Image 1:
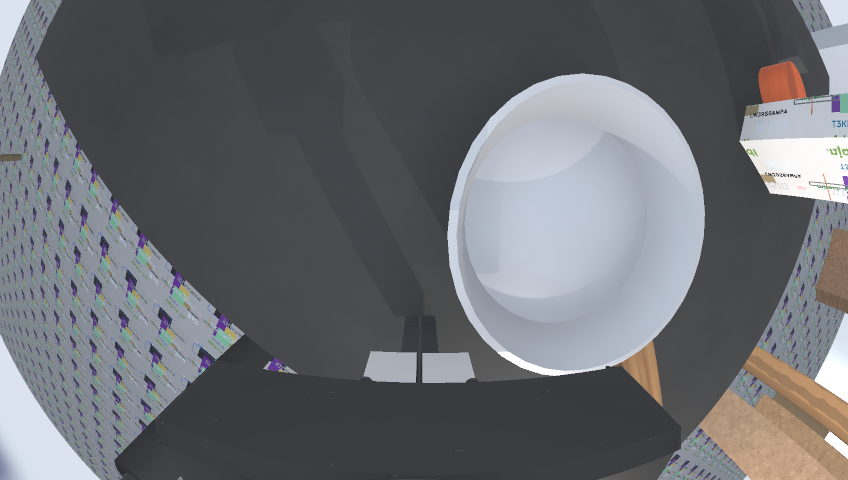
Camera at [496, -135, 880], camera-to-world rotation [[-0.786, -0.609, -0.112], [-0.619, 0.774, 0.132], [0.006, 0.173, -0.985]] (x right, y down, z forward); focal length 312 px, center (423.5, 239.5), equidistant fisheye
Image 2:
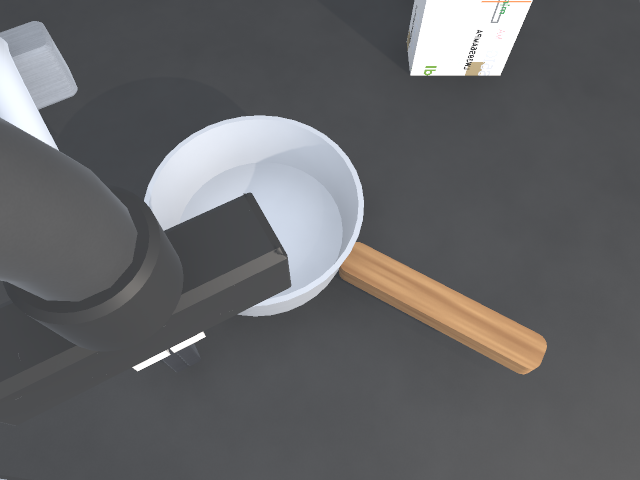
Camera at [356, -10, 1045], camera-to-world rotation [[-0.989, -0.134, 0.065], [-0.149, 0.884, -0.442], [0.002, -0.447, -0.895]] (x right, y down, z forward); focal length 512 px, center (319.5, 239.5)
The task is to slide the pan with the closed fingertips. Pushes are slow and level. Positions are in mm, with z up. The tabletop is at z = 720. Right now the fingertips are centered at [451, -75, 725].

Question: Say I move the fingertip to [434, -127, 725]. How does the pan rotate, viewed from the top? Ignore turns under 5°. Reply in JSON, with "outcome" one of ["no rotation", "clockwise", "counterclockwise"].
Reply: {"outcome": "no rotation"}
